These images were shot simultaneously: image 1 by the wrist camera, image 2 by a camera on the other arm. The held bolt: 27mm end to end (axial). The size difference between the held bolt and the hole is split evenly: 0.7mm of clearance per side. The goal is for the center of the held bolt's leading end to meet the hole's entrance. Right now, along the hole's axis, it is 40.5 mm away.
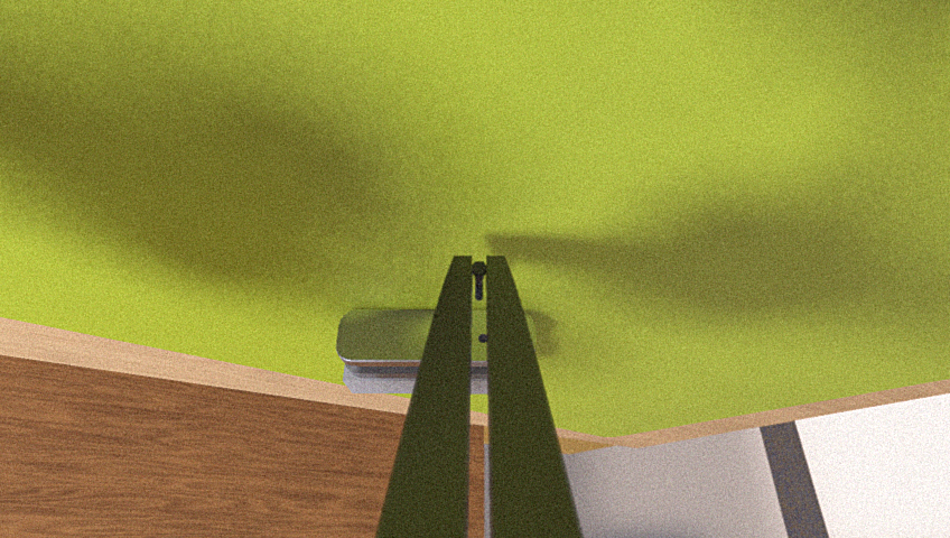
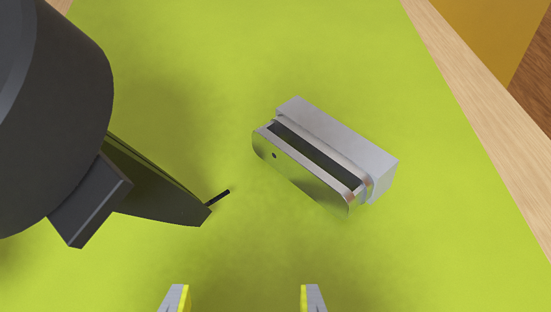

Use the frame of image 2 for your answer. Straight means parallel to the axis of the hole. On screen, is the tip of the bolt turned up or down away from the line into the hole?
down
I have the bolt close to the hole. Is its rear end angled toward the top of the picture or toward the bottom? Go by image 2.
Top
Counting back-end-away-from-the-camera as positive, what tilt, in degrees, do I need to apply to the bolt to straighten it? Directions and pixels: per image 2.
6 degrees
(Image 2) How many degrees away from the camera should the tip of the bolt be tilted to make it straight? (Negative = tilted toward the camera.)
-6°
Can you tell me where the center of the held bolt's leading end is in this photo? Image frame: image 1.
(479, 297)
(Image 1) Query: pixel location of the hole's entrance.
(483, 338)
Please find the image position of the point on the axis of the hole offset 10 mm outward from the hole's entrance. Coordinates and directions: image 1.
(483, 329)
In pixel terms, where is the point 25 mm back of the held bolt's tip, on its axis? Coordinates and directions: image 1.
(479, 270)
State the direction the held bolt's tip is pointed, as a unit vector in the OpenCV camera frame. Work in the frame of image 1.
[0.00, 0.38, 0.93]
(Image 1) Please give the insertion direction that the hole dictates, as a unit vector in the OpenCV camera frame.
[-0.02, 0.48, 0.88]
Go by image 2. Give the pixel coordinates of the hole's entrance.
(274, 155)
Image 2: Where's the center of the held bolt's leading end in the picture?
(228, 191)
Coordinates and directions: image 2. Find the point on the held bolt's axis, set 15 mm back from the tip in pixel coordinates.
(209, 203)
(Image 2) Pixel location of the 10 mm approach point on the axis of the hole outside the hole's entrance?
(262, 163)
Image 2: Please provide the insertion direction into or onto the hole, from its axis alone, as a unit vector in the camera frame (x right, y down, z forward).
[0.72, -0.50, 0.48]
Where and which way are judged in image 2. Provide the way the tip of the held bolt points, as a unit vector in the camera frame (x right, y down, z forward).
[0.70, -0.43, 0.56]
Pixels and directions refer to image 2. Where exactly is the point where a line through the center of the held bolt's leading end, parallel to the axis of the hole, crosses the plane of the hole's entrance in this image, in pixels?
(276, 157)
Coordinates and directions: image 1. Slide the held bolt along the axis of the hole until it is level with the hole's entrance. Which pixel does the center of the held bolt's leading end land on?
(477, 338)
